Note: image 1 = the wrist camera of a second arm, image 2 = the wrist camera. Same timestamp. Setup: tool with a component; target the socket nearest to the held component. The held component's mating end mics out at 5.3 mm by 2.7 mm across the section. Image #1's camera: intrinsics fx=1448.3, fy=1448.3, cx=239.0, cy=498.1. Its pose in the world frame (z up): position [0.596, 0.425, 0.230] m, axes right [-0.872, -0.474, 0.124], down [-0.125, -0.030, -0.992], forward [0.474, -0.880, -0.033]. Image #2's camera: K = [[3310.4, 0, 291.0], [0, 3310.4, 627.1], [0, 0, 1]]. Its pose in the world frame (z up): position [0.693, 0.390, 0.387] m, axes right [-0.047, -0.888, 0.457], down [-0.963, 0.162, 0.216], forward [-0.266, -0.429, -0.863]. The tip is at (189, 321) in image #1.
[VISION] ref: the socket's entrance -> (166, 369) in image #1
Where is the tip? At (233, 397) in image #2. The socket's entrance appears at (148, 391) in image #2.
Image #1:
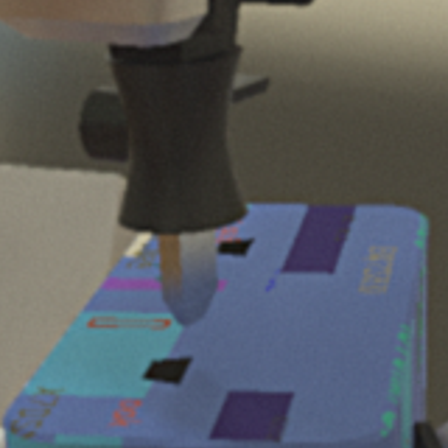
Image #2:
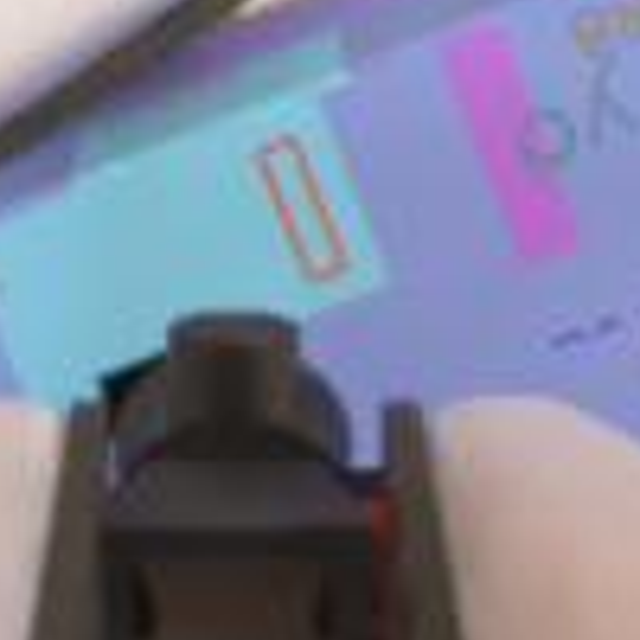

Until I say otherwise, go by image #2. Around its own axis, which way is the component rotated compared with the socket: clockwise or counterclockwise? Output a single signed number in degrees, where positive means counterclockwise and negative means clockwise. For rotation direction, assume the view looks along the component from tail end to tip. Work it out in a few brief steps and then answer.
Across its tip, its midline runs from (209, 397) to (258, 397)
Matched to the socket, that would run from (211, 406) to (256, 388)
So it's rolled about 22° clockwise
=> -22
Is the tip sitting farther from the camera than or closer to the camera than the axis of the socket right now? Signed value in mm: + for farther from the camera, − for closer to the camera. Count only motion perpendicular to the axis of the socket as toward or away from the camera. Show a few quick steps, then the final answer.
Image #2: tip at (233, 397), socket at (148, 391)
Image #1: tip at (189, 321), socket at (166, 369)
Let g be the gap along the axis, d the offset away from image #2's camera, and s the offset to the right in image #2
s ≈ 4.3 mm
In image #2 it looks -0.2 mm out along the axis: 0.27 g + 0.96 d - 0.05 s = -0.2
In image #1 it looks 4.0 mm out along the axis: 0.93 g - 0.24 d + 0.29 s = 4.0
Solving: g = 2.8 mm, d = -0.8 mm
=> -0.8
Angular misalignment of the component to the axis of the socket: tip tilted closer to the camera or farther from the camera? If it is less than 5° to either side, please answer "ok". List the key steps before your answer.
Tip at (233, 397)
30 mm back along its center line: (234, 590)
If it were straight, that would be at (231, 590)
The difference has a component of 0.2 px closer to the camera
At about 22.75 px/mm, that's 0.2 / 22.75 = 0.0 mm
Its tail end leans asin(0.0 / 30) = 0° that way
=> ok
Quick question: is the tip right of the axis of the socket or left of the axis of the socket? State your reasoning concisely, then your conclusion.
Tip at (233, 397), socket at (148, 391)
Gap along the axis ≈ 2.7 mm
Pushed straight in, it lands at (233, 383)
Its miss has a component of 85.3 px right
Scale that way ≈ 19.64 px/mm
Offset = 85.3 / 19.64 = 4.3 mm
=> Right
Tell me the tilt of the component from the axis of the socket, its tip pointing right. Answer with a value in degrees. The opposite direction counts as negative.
0
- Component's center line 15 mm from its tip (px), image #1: (179, 144)
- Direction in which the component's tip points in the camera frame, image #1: [0.04, 0.89, 0.45]
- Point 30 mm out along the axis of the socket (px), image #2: (128, 580)
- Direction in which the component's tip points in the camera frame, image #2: [-0.02, -0.33, 0.94]
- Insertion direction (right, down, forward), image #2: [-0.01, -0.33, 0.94]
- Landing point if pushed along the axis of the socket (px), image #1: (190, 351)
